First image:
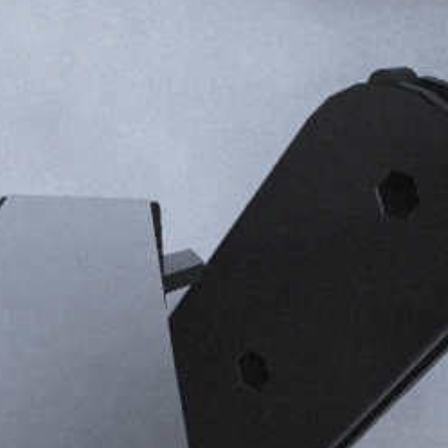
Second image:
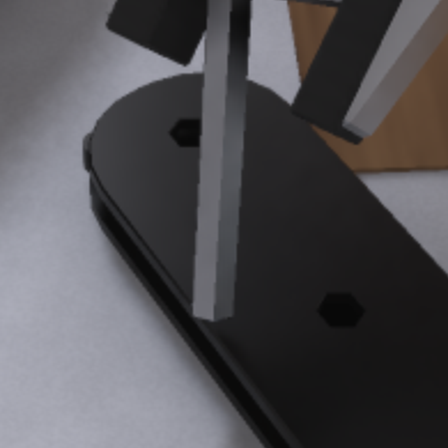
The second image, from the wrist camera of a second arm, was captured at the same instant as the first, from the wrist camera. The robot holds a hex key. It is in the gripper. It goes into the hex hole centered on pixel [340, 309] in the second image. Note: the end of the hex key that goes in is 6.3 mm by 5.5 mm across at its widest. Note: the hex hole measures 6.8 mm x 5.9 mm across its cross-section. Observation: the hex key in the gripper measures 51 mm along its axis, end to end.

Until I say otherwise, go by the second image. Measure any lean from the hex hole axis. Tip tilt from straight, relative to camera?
26° toward the camera.
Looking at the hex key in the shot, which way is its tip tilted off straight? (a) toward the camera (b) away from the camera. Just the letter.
a
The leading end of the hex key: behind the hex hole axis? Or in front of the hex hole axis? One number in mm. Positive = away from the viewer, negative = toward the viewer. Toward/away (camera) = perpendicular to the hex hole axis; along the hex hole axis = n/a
-6.6
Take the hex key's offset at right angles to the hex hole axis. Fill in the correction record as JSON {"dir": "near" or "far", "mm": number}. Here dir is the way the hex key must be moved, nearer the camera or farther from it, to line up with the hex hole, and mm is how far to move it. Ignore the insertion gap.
{"dir": "far", "mm": 6.6}
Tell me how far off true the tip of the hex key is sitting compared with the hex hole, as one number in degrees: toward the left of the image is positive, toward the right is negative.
-2°
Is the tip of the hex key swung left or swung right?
It's swung right.
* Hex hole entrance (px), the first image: [251, 370]
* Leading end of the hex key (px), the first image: [187, 266]
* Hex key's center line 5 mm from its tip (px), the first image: [176, 270]
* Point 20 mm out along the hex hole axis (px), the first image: [160, 403]
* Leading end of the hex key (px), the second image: [212, 313]
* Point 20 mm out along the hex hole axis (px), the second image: [357, 216]
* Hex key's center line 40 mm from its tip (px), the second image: [227, 30]
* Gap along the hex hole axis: 4.1 mm
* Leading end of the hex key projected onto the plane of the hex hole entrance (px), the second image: [211, 330]
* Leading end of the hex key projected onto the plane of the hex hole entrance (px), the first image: [205, 262]
